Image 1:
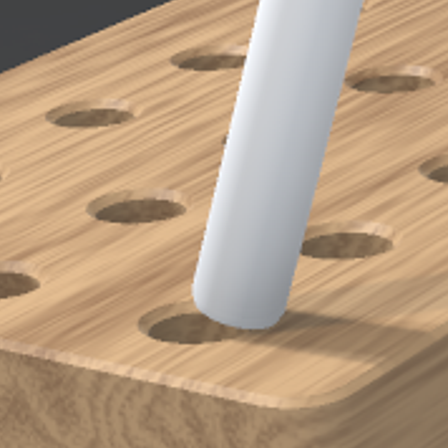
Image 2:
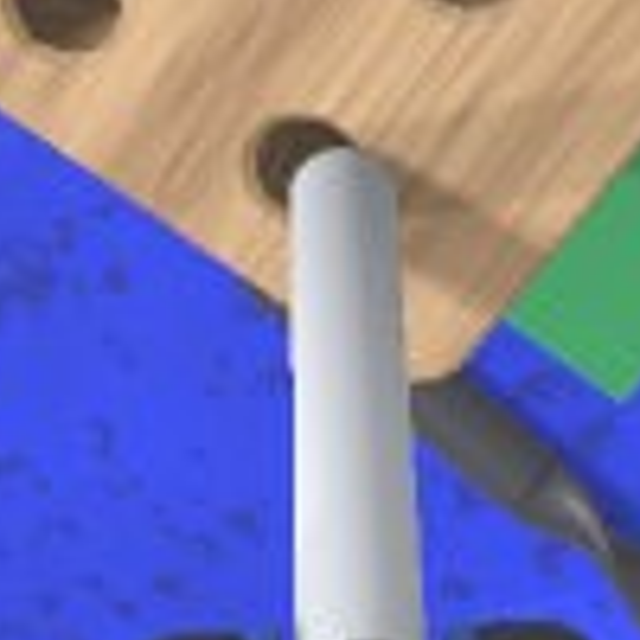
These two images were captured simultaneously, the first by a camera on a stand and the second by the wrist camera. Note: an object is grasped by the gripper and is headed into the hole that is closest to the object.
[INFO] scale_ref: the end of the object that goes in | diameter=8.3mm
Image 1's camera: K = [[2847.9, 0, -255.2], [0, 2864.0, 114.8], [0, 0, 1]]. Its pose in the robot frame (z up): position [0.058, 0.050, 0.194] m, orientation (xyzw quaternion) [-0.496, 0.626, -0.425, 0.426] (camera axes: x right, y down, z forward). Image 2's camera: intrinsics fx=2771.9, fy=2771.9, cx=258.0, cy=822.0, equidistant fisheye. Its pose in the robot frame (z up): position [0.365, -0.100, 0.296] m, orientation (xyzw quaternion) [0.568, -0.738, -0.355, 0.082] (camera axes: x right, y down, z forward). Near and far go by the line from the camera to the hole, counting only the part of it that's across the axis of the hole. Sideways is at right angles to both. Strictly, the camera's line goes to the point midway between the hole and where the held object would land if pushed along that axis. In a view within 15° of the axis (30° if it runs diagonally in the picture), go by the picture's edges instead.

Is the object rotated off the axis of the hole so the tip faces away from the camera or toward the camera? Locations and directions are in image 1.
away
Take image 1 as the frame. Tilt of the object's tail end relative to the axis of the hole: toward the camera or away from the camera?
toward
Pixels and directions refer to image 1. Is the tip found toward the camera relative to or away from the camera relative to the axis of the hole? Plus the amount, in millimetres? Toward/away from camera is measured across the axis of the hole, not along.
0.6 mm toward
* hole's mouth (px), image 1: [198, 321]
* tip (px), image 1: [236, 308]
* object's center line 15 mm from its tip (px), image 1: [273, 155]
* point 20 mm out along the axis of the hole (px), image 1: [183, 105]
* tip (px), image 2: [342, 188]
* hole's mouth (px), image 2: [306, 172]
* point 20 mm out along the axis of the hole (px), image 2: [234, 287]
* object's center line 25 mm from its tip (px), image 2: [350, 367]
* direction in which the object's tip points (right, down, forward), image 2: [0.00, -0.70, 0.71]
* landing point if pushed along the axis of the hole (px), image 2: [346, 181]
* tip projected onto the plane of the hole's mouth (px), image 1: [237, 321]
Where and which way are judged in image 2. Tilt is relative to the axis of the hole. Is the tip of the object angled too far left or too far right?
Too far left
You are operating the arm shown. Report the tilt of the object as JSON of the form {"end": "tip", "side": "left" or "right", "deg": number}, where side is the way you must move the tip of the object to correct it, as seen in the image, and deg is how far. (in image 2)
{"end": "tip", "side": "right", "deg": 17}
